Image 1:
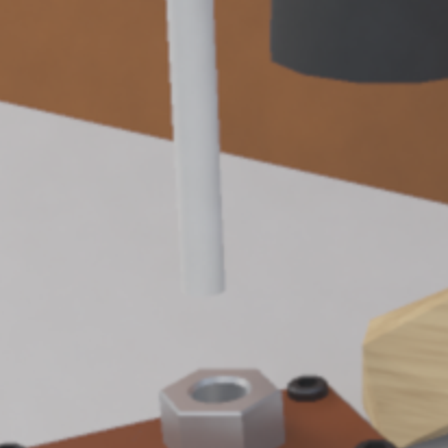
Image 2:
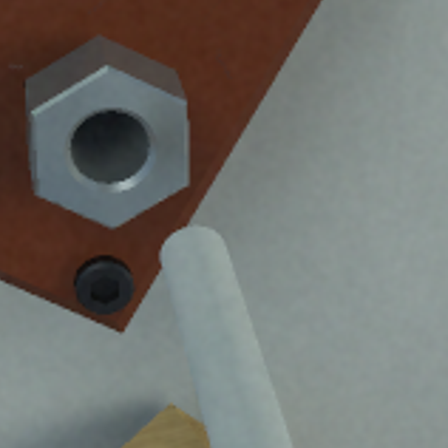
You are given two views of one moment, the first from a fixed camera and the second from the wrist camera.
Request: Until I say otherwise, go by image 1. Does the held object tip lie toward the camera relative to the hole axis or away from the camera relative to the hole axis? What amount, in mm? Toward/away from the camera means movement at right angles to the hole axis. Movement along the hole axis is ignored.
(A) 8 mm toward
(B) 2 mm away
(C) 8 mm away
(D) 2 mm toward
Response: C

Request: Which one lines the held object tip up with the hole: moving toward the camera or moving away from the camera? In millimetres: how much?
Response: Toward, 8 mm

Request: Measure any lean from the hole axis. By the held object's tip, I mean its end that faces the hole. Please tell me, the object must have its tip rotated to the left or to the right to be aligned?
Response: To the right.

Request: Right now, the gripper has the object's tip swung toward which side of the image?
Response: Left

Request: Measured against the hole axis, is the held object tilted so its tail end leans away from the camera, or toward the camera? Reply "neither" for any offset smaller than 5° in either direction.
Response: neither

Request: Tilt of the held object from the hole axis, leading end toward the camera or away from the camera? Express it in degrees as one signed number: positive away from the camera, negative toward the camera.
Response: -4

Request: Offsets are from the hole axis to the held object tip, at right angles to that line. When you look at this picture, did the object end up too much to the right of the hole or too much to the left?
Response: left

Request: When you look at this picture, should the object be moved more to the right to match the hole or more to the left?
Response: right

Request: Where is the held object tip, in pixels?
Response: [203, 290]

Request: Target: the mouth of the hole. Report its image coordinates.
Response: [219, 389]

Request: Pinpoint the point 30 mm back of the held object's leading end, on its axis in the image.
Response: [193, 80]

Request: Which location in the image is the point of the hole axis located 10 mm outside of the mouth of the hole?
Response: [213, 324]

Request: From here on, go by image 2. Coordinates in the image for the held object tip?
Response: [193, 254]

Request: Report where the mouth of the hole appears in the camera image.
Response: [110, 150]

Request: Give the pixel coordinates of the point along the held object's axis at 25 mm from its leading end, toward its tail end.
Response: [244, 424]

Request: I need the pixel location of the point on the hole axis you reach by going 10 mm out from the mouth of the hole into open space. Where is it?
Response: [122, 196]

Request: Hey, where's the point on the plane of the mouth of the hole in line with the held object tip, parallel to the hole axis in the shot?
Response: [175, 196]

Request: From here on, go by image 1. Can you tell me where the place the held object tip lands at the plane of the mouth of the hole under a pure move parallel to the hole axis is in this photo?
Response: [210, 366]
